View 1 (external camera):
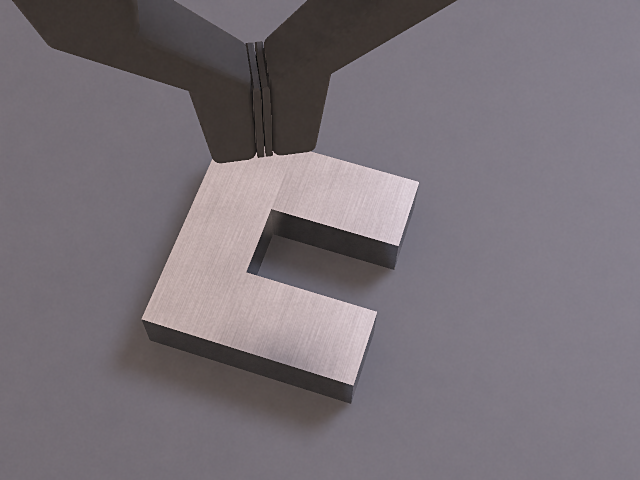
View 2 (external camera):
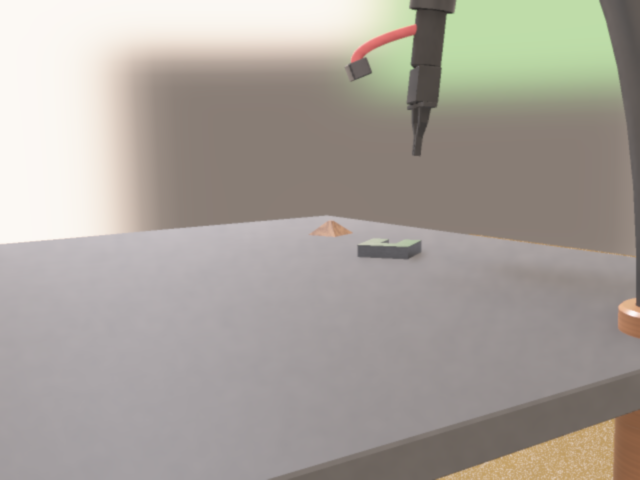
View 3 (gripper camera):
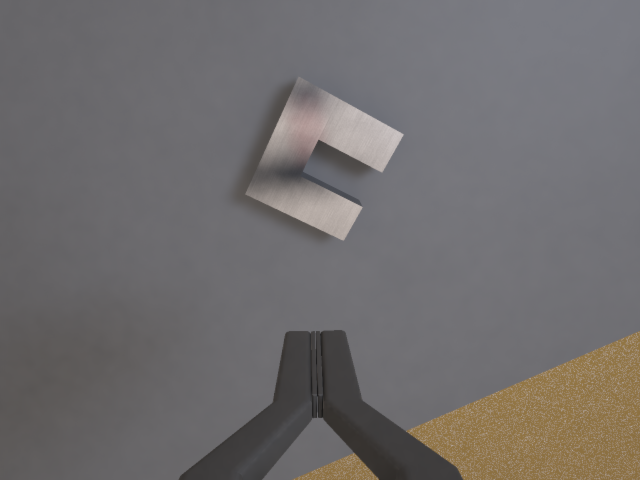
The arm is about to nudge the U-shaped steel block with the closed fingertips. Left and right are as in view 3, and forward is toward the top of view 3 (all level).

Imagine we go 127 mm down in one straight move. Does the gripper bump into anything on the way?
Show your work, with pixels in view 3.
Path of the gripper's tip: [315, 341] to [311, 221]
Height above the table: 139 mm to 11 mm
After 121 mm, a finger hits the U-shaped steel block at [323, 231].
Answer: Yes.
